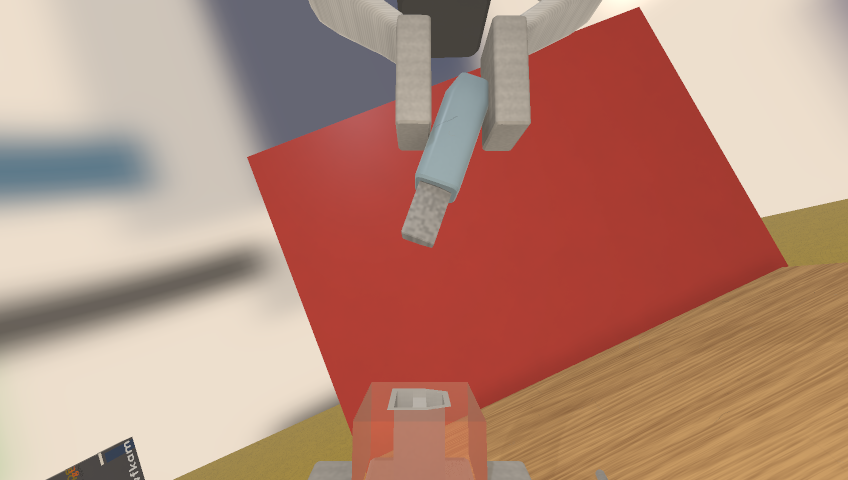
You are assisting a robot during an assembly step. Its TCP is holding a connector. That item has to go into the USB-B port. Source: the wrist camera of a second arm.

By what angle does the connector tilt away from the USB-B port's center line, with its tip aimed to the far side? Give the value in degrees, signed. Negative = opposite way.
-2
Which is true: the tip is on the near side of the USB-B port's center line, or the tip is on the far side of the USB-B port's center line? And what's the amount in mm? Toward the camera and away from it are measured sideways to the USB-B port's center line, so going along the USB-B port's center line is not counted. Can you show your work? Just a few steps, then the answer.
Tip at (417, 241), USB-B port at (419, 398)
Gap along the axis ≈ 27.8 mm
Pushed straight in, it lands at (417, 373)
Its miss has a component of 25.0 px to the far side
Scale that way ≈ 1.56 px/mm
Offset = 25.0 / 1.56 = 16.0 mm
=> Far side, 16.0 mm
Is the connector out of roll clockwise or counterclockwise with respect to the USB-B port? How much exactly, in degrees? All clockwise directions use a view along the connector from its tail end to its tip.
Counterclockwise, 1 deg
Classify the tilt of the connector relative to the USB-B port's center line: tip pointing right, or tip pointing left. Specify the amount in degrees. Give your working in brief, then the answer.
Tip at (417, 241)
30 mm back along its center line: (460, 119)
If it were straight, that would be at (417, 110)
The difference has a component of 43.4 px right
At about 4.37 px/mm, that's 43.4 / 4.37 = 9.9 mm
Its tail end leans asin(9.9 / 30) = 19° that way, so its tip points left
=> Left, 19 deg
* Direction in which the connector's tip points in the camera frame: [-0.33, 0.93, -0.14]
